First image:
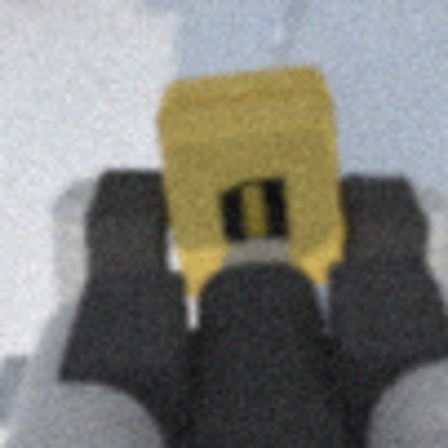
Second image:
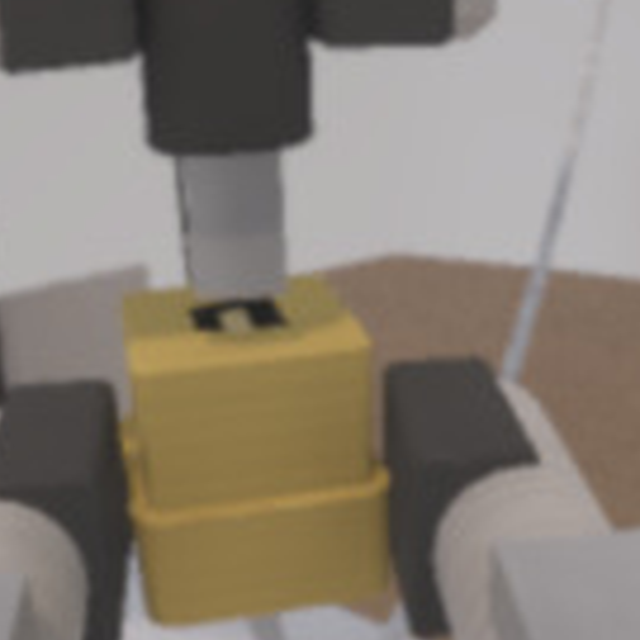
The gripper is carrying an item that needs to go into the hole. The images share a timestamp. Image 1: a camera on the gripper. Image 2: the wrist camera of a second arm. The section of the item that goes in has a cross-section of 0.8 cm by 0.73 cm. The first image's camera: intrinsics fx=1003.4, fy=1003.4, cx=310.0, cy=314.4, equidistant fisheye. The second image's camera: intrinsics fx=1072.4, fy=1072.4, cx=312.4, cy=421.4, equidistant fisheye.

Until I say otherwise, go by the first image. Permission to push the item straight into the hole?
Not yet. Twist the item 3.5° counterclockwise, as seen from its rear end. Move the item 5.3 mm toward the camera. Then push it straight in.
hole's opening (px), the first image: [254, 214]
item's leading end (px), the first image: [256, 271]
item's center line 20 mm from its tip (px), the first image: [261, 356]
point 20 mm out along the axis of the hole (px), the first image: [258, 287]
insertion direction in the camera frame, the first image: [-0.07, -0.45, 0.89]
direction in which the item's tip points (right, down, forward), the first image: [-0.07, -0.45, 0.89]
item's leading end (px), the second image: [237, 284]
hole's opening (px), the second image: [236, 314]
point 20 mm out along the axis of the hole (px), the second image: [222, 87]
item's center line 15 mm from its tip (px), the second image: [226, 102]
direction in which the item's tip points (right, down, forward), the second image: [0.03, 0.90, 0.43]
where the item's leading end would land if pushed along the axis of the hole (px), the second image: [240, 335]
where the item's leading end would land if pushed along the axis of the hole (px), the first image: [255, 255]
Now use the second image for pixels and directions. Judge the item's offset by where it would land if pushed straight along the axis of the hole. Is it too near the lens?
Yes
